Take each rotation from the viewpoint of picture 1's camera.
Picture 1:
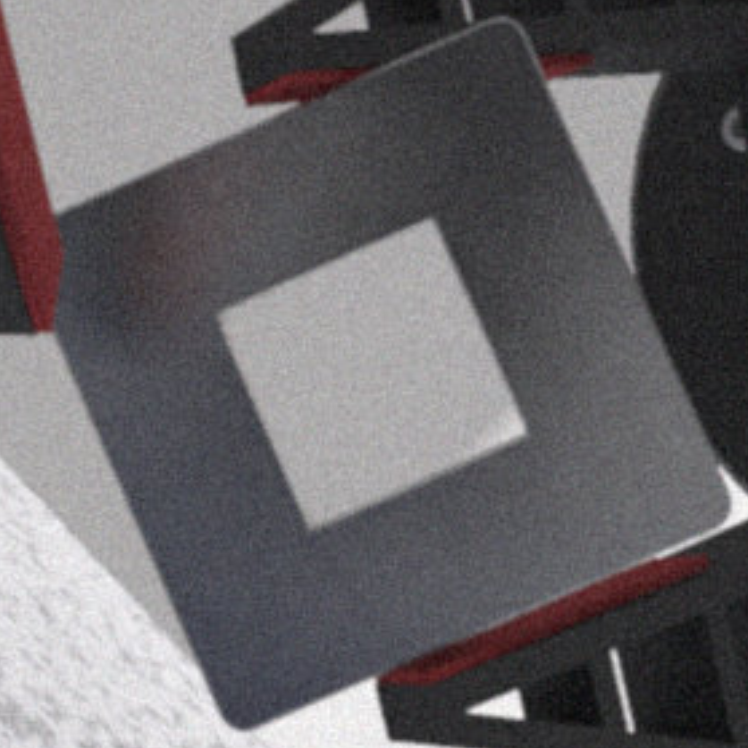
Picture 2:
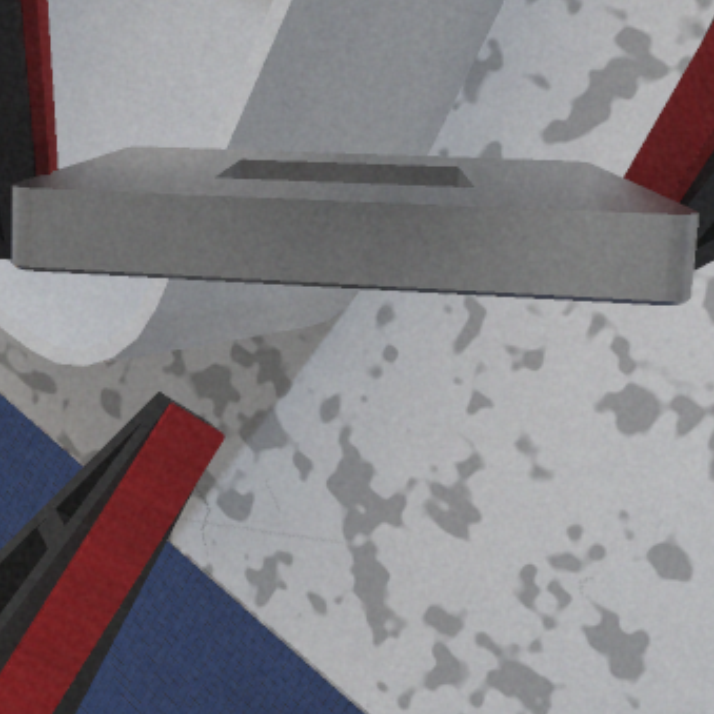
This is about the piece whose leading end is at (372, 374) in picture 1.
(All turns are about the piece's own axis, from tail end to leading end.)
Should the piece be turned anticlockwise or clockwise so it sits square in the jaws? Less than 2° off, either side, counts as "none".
Clockwise
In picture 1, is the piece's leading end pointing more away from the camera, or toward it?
Toward
